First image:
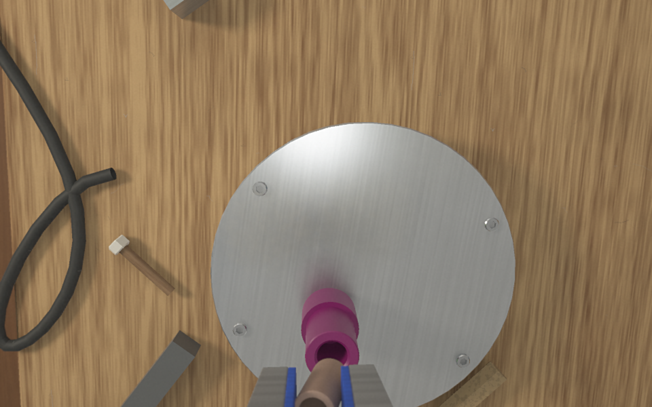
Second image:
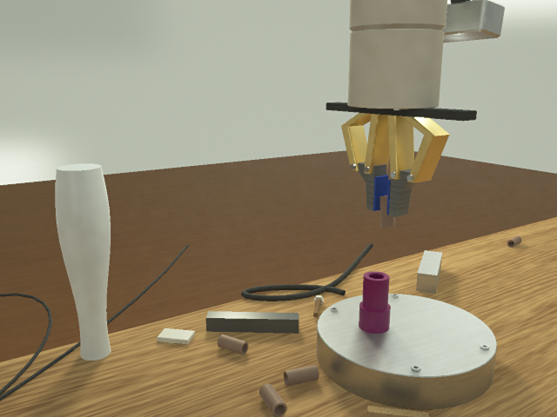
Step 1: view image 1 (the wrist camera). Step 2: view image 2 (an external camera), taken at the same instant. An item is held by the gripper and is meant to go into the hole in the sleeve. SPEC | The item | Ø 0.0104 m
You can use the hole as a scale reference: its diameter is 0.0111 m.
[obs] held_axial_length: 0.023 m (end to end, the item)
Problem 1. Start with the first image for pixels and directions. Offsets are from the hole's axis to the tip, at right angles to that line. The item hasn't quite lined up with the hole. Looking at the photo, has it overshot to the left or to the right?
It has overshot to the left.
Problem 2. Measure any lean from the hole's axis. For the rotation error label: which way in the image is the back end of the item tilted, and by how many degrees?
Left, 11°
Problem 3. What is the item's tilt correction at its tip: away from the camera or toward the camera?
The tip needs 8° toward the camera.
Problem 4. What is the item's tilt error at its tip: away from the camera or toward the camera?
The tip is off by 8° away from the camera.
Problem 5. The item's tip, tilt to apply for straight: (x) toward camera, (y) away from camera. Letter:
x
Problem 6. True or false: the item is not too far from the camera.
True
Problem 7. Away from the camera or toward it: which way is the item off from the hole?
toward
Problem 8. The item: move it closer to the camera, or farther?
Farther
